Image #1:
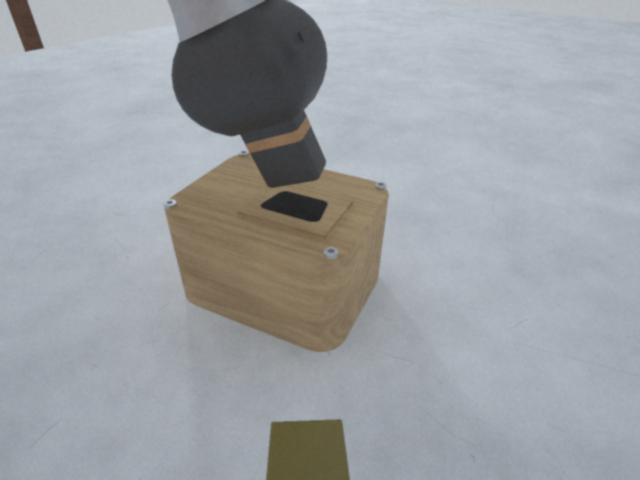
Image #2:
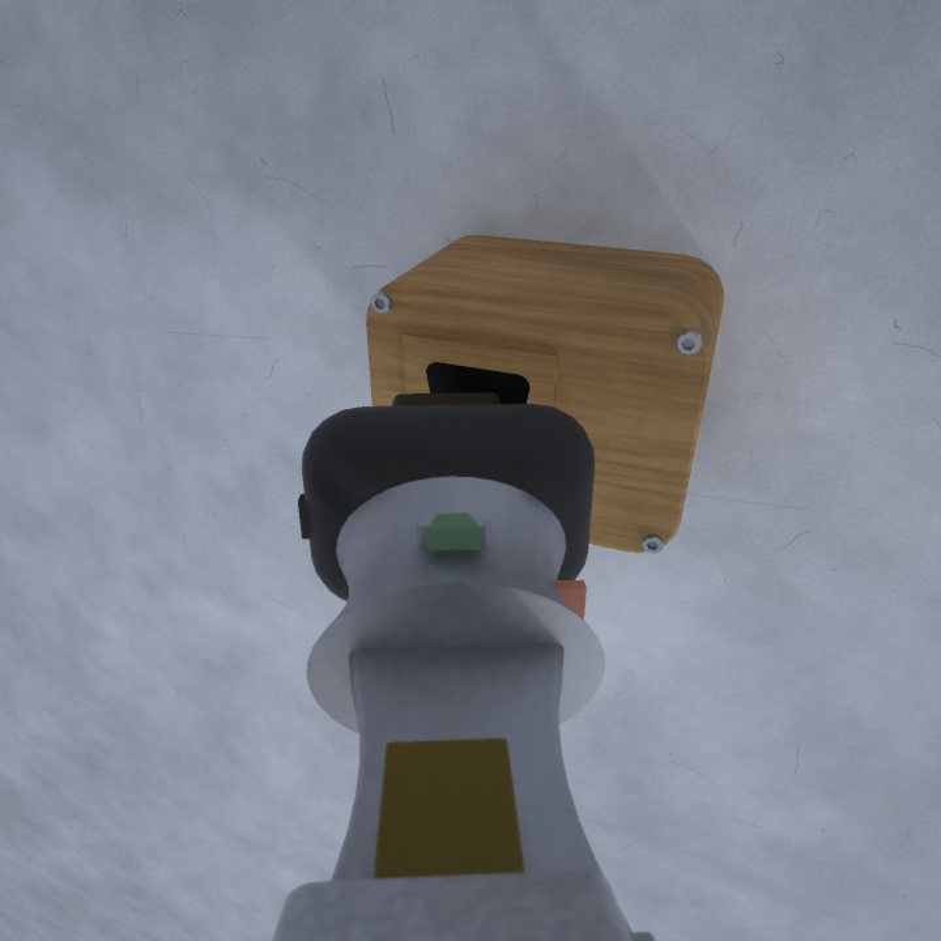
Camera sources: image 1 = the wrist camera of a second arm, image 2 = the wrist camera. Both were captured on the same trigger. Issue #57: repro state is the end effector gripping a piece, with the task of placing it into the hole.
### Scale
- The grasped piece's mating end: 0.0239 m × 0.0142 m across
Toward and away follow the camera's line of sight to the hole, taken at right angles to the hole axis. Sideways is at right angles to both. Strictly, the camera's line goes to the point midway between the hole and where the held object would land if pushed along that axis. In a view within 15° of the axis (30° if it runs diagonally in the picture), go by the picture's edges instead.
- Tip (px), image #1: (299, 175)
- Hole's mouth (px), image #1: (296, 205)
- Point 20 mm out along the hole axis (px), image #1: (295, 159)
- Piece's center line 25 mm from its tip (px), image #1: (270, 114)
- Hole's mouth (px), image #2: (476, 399)
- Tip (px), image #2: (446, 421)
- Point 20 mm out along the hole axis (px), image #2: (446, 437)
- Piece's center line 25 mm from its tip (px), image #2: (448, 466)
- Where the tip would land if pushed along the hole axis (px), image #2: (468, 395)
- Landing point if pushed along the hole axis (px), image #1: (300, 207)
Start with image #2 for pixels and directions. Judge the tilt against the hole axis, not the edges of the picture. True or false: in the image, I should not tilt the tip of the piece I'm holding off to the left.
True
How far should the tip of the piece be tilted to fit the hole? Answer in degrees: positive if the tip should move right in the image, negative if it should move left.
+14°
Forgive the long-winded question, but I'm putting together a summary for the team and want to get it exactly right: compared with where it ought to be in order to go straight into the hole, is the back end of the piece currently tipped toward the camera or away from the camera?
Toward
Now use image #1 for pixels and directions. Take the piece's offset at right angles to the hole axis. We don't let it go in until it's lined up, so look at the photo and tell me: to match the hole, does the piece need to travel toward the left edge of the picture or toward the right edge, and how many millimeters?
Toward the left edge, 1.5 mm
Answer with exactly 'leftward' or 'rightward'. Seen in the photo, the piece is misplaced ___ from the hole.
rightward
